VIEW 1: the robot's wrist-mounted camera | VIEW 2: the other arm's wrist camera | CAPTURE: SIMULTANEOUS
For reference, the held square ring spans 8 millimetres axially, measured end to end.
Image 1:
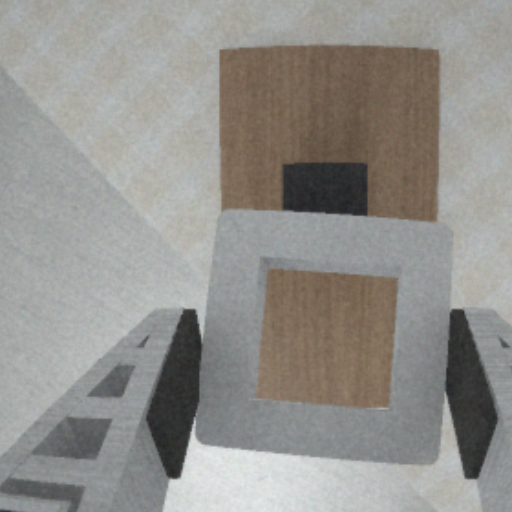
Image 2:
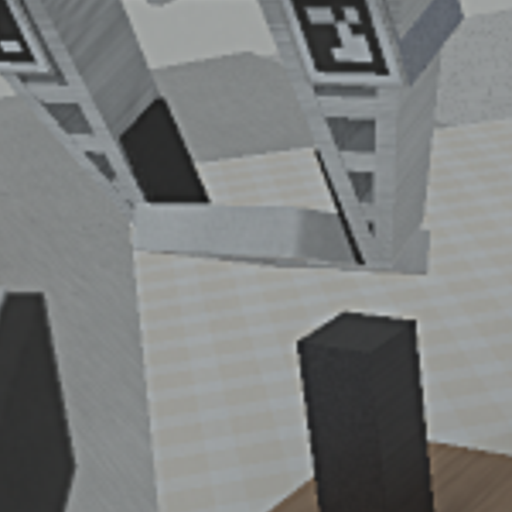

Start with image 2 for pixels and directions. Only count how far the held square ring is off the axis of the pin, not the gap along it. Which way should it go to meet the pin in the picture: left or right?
Right
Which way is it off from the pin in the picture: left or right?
Left
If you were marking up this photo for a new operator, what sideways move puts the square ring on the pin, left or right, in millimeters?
Right, 11.4 mm
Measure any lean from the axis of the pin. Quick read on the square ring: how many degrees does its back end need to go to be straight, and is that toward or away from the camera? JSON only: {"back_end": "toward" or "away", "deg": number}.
{"back_end": "toward", "deg": 20.7}
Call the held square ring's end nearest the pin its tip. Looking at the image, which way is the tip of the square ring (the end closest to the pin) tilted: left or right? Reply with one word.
left
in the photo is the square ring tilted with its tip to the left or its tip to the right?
left
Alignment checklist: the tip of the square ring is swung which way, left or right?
left
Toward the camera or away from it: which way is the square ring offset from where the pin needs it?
Toward
